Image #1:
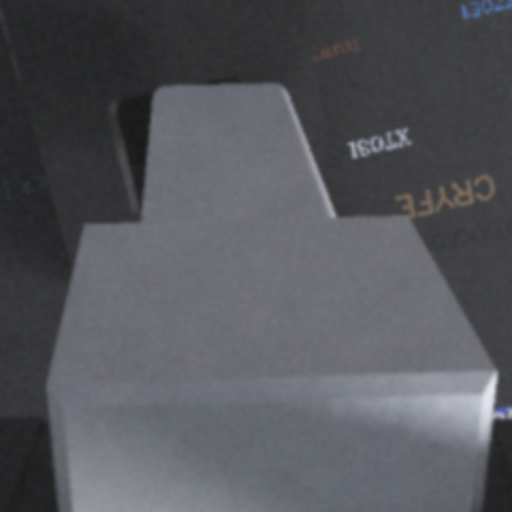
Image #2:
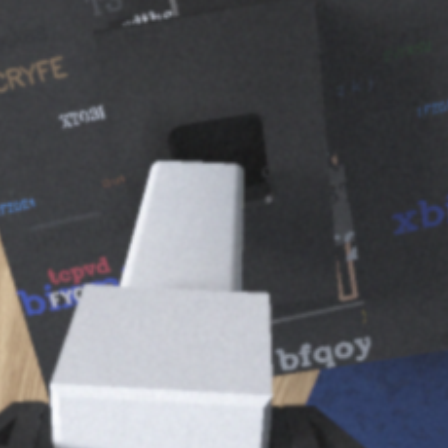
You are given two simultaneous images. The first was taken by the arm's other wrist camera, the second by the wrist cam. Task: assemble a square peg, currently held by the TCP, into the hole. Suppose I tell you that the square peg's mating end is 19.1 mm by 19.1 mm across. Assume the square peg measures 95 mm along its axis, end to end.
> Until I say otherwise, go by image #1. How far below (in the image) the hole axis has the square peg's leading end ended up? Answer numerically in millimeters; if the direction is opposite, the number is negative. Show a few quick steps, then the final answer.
Tip at (221, 149), hole at (187, 152)
Gap along the axis ≈ 12.8 mm
Pushed straight in, it lands at (226, 130)
Its miss has a component of 22.3 px toward the top of the picture
Scale that way ≈ 6.27 px/mm
Offset = 22.3 / 6.27 = 3.6 mm
Answer: -3.6
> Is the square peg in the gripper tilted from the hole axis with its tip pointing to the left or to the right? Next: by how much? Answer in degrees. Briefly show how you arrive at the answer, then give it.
Tip at (221, 149)
50 mm back along its center line: (238, 287)
If it were straight, that would be at (188, 262)
The difference has a component of 49.2 px to the right
At about 9.76 px/mm, that's 49.2 / 9.76 = 5.0 mm
Its back end leans asin(5.0 / 50) = 6° that way, so its tip points to the left
Answer: 6 degrees left
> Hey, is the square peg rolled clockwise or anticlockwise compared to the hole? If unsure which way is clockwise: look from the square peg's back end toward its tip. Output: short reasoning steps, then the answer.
Across its tip, its midline runs from (161, 150) to (281, 147)
Matched to the hole, that would run from (162, 161) to (280, 136)
So it's rolled about 11° clockwise
Answer: Clockwise
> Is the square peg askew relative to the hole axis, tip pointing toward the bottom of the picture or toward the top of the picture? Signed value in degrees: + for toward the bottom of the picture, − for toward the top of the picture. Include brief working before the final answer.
Tip at (221, 149)
50 mm back along its center line: (238, 287)
If it were straight, that would be at (188, 262)
The difference has a component of 24.8 px toward the bottom of the picture
At about 9.21 px/mm, that's 24.8 / 9.21 = 2.7 mm
Its back end leans asin(2.7 / 50) = 3° that way, so its tip points toward the top of the picture
Answer: -3
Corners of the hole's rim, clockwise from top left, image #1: (111, 101), (236, 77), (261, 200), (140, 222)
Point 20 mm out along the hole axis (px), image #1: (173, 185)
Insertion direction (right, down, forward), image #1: [0.07, -0.38, 0.92]
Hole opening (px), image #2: (222, 166)
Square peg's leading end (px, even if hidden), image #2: (196, 204)
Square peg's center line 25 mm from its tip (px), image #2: (190, 253)
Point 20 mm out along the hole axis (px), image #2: (229, 204)
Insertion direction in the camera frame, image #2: [-0.04, -0.55, 0.83]
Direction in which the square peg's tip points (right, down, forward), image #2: [0.06, -0.50, 0.86]
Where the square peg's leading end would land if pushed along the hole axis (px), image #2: (194, 180)
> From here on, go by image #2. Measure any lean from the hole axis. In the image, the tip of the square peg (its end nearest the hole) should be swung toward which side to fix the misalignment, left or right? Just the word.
left
